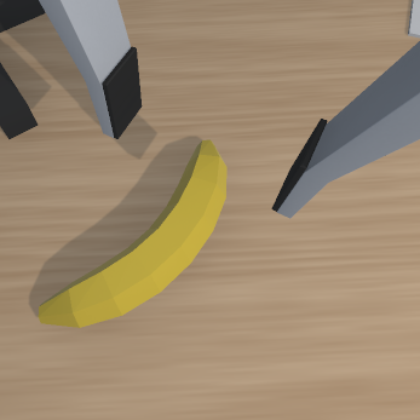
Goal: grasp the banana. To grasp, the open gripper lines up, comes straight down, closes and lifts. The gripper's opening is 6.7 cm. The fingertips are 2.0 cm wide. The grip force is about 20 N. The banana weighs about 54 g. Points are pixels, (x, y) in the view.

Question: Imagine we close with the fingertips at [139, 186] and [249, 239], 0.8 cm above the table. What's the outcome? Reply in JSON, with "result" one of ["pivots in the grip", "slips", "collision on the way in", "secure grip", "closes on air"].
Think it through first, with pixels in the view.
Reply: Way in: clear.
The fingers overlap it by 1.6 cm from their tips.
Width at the pads: 2.8 cm
Once gripped, the pads press on it head-on.
Weight: about 54 g
Center of mass: [160, 238], 2.2 cm horizontally from the middle of where it's gripped
The pads can hold that.
Answer: {"result": "secure grip"}
